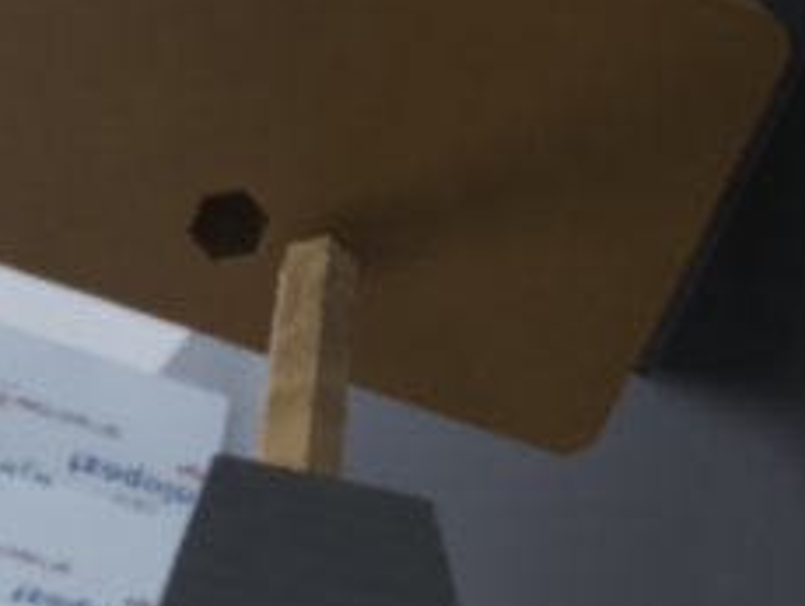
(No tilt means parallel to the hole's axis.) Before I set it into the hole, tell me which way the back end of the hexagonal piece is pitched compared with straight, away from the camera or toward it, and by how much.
Away from the camera by 10°

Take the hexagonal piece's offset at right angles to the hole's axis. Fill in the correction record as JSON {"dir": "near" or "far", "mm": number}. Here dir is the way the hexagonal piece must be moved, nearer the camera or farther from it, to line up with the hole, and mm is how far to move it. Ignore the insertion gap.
{"dir": "near", "mm": 3.6}

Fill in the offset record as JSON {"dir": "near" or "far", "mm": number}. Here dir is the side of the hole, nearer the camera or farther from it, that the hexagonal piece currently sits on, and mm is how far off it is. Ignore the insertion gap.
{"dir": "far", "mm": 3.6}

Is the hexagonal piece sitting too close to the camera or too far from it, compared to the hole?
Too far

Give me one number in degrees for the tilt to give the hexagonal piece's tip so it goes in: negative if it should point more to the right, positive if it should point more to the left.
+5°

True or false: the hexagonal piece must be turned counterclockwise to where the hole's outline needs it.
False

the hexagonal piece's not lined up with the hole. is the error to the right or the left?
to the right
